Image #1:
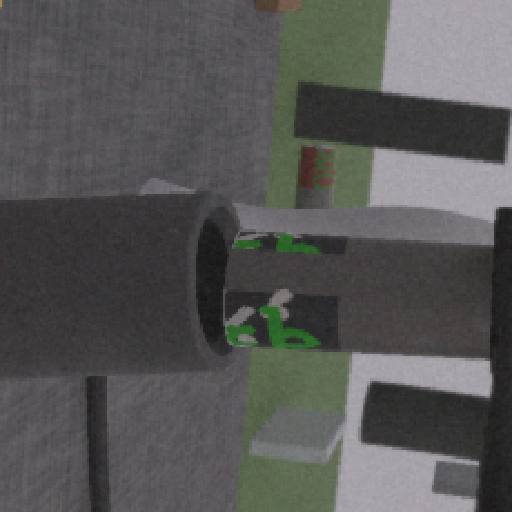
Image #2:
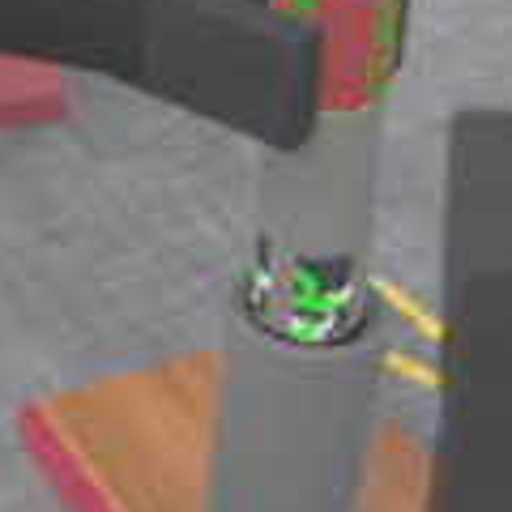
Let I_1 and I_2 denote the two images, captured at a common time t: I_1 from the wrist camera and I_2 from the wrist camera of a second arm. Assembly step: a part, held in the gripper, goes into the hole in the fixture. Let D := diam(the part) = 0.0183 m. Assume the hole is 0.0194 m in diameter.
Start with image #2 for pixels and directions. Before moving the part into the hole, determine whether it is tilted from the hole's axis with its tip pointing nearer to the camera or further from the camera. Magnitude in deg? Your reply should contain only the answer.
further, 6 degrees
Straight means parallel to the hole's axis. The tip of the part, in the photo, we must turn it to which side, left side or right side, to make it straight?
left
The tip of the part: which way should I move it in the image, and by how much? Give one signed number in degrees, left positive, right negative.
3°
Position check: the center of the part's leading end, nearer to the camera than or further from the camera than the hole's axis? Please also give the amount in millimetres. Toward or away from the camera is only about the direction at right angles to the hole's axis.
nearer, 2.0 mm
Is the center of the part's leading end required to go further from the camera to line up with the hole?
yes
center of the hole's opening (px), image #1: [222, 280]
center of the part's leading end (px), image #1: [236, 287]
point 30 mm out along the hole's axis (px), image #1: [414, 272]
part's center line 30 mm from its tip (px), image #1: [427, 298]
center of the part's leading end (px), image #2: [309, 303]
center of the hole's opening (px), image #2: [311, 304]
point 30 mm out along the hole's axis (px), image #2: [335, 149]
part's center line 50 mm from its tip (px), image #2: [330, 45]
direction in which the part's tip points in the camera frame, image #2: [-0.12, 0.78, 0.61]
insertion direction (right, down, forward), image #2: [-0.18, 0.84, 0.52]
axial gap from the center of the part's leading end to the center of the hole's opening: 1.6 mm
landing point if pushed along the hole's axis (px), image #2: [308, 311]
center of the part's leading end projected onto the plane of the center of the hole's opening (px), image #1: [226, 288]
